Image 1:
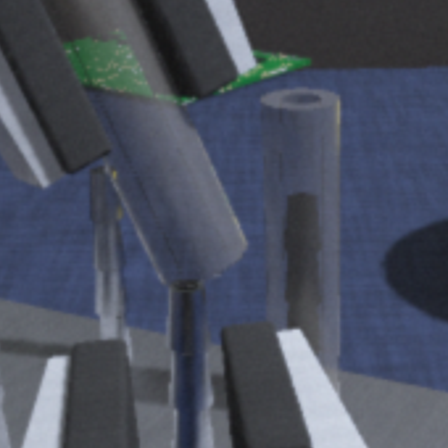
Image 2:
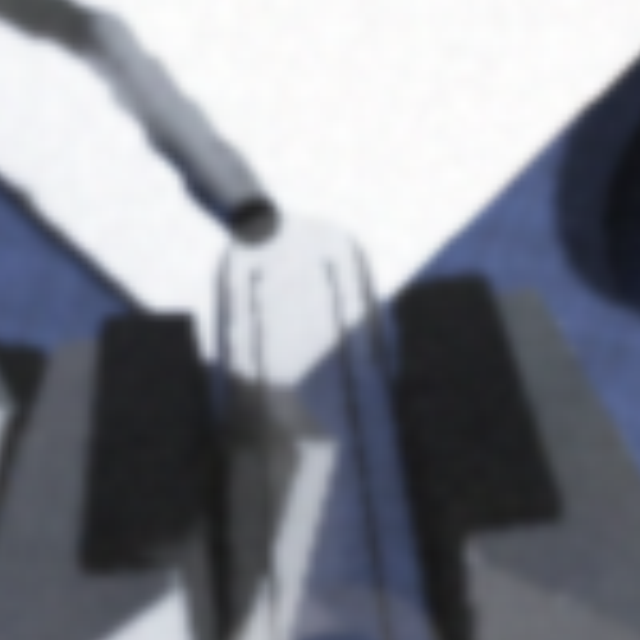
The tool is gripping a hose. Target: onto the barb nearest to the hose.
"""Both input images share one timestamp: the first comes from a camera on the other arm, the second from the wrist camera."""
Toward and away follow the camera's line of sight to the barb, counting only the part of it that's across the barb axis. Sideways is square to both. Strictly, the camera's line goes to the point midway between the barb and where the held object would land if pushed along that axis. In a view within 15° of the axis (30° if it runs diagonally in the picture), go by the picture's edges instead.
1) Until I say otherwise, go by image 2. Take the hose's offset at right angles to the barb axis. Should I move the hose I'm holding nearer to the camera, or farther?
I should move it nearer.
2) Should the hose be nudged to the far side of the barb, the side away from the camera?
No
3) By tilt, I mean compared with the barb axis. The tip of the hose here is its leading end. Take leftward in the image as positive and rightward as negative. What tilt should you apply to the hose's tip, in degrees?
13°
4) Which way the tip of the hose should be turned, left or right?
It should be turned to the left.
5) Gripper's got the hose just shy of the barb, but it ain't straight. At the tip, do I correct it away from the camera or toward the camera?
Toward
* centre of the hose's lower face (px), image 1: (204,262)
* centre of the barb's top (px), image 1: (186,285)
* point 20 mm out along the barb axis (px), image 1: (178,107)
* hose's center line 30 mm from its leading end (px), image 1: (84,7)
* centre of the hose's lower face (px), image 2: (293,284)
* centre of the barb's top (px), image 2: (255,222)
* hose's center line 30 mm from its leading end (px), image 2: (320,535)
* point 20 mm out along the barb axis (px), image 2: (392,387)
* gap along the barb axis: 3.5 mm
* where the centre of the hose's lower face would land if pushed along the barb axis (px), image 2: (272,257)
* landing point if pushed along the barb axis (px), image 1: (205,292)
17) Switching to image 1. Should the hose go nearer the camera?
No
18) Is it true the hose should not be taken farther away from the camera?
No
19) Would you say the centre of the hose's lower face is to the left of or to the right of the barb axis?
right
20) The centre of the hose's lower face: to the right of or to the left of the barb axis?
right
